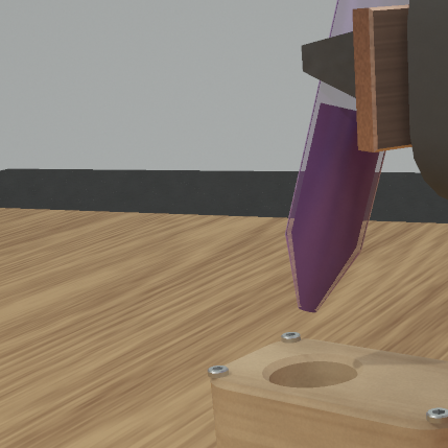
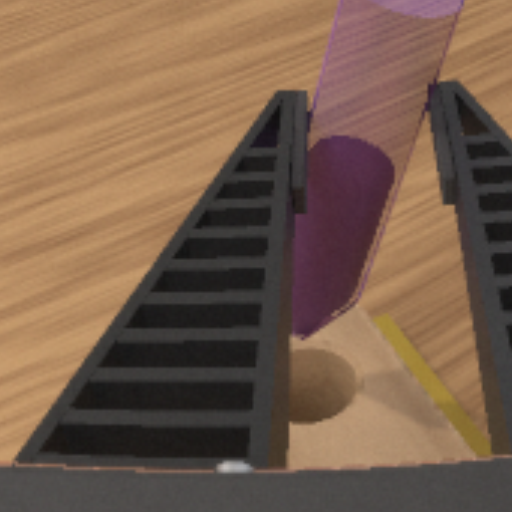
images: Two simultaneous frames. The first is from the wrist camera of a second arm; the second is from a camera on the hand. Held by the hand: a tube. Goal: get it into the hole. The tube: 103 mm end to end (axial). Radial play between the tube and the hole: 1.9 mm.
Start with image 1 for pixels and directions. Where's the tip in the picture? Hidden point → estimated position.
[307, 309]
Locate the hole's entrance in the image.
[312, 369]
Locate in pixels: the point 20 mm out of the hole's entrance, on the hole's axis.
[308, 304]
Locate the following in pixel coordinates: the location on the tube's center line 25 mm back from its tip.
[327, 225]
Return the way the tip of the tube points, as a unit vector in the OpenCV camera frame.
[-0.21, 0.94, 0.27]
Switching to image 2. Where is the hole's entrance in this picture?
[306, 380]
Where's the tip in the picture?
[300, 330]
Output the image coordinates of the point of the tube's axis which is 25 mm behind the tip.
[320, 266]
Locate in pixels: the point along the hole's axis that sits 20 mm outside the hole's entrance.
[299, 329]
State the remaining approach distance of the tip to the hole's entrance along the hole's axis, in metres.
0.0184 m
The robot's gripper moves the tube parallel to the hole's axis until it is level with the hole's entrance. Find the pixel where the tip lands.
[307, 377]
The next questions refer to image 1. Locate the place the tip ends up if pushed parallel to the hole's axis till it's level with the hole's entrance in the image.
[311, 368]
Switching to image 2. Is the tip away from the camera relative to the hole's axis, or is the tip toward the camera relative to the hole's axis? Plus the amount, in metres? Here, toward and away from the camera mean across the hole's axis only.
0.0010 m away
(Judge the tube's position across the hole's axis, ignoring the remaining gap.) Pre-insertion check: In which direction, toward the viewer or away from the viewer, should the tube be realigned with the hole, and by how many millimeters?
Toward the viewer, 1.0 mm
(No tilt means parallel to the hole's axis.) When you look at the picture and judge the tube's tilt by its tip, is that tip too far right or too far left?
The tip is too far left.
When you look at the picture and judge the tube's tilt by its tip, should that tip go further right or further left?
The tip should go further right.
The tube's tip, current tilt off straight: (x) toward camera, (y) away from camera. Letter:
y
